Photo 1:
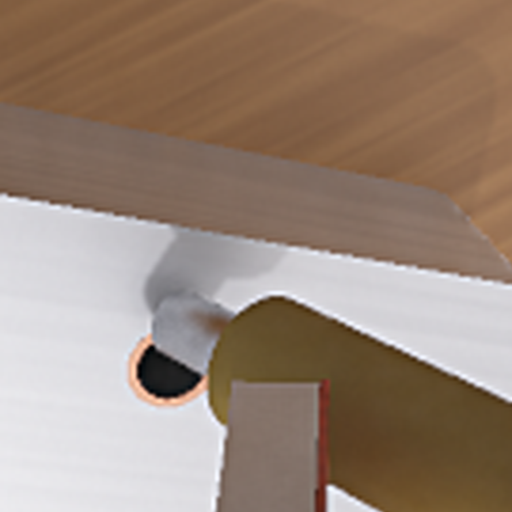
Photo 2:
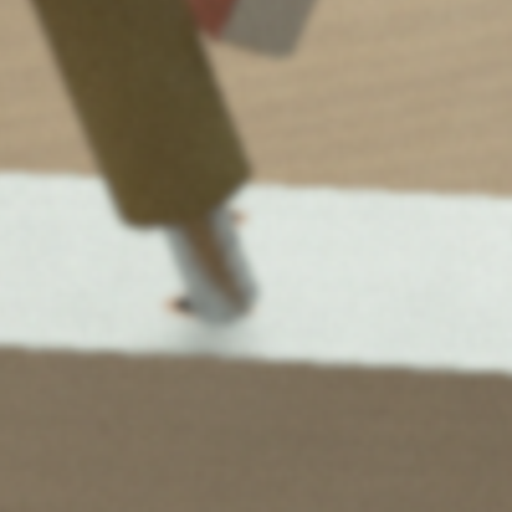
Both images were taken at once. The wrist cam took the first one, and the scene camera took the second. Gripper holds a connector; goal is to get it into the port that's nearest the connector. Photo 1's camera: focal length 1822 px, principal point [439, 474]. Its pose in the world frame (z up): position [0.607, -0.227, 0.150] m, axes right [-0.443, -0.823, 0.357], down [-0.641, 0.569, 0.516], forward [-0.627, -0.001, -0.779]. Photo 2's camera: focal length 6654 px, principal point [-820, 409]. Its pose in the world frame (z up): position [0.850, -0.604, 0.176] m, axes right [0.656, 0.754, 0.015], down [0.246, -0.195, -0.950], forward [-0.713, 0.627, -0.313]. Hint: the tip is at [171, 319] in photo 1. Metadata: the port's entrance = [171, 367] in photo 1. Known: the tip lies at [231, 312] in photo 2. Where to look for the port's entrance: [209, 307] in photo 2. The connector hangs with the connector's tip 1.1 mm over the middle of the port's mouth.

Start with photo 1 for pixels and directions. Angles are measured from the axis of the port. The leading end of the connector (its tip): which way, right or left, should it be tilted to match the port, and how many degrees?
Right, 24°

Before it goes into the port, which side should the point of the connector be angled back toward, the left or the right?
It should be angled back toward the right.

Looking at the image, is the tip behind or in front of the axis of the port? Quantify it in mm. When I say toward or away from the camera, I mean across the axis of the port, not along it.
In front, 4.7 mm

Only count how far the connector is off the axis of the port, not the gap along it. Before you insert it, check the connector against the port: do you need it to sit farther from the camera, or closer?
Farther
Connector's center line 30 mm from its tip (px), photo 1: [440, 455]
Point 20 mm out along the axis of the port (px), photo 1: [237, 495]
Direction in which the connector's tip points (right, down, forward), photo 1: [-0.72, -0.37, 0.59]
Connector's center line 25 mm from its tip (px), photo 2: [123, 38]
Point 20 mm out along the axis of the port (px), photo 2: [225, 61]
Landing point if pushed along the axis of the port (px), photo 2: [230, 326]
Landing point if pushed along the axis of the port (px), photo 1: [168, 313]

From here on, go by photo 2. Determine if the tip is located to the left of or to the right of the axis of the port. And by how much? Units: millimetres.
Right, 1.8 mm

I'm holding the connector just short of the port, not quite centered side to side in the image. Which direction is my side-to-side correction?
Leftward.
